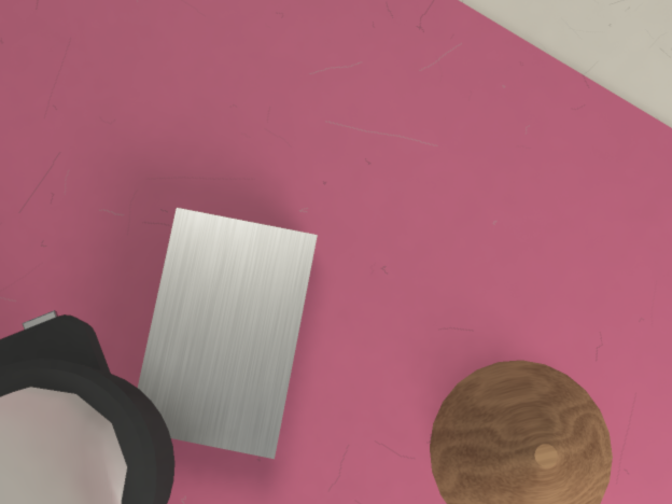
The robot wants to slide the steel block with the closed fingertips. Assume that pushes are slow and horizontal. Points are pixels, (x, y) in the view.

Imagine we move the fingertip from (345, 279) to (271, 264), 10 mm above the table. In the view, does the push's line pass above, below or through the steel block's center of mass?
Above it

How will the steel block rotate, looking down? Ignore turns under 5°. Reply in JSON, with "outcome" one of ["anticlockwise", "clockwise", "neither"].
{"outcome": "anticlockwise"}
